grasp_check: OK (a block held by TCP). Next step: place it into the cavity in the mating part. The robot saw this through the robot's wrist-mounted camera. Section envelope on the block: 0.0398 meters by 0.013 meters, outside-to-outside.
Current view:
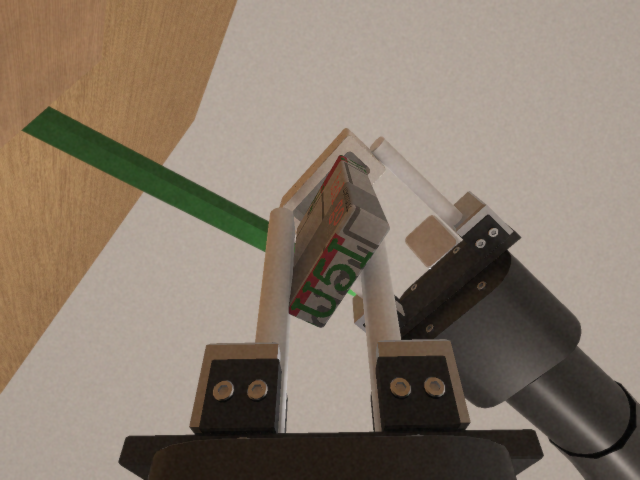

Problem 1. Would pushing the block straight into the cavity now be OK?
No. Turn the block 13 degrees clockwise, as seen from its tail end. Then push it straight in.

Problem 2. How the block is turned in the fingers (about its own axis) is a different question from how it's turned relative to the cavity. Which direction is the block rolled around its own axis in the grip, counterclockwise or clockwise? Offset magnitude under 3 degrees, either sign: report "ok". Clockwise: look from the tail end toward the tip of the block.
Clockwise
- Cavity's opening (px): (330, 192)
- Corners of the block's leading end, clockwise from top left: (340, 155), (363, 168), (320, 239), (298, 228)
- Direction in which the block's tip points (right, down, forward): [-0.01, -0.41, 0.91]
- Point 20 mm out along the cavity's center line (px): (331, 206)
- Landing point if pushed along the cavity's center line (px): (329, 192)
